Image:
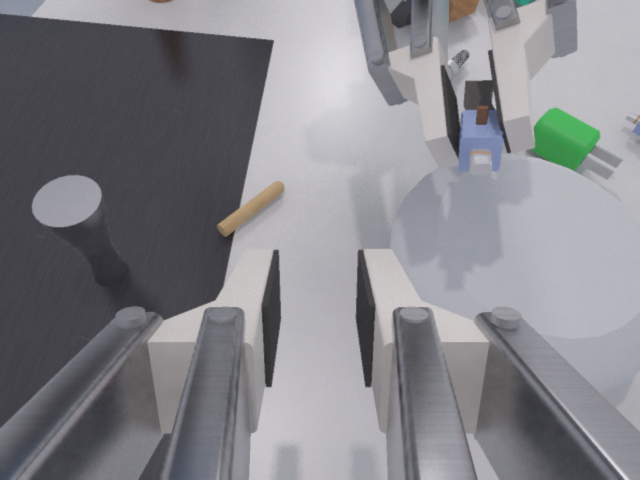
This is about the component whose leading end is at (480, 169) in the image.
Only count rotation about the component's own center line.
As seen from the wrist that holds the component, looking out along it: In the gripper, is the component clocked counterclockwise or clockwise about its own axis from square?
Counterclockwise

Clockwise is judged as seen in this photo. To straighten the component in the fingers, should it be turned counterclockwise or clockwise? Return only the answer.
Counterclockwise
